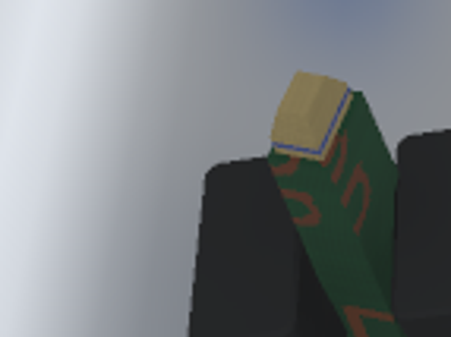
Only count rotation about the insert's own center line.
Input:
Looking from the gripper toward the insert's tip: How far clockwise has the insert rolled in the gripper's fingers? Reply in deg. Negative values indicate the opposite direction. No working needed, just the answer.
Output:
-19
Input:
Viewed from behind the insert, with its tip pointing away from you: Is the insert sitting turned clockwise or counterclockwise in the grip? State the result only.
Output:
Counterclockwise
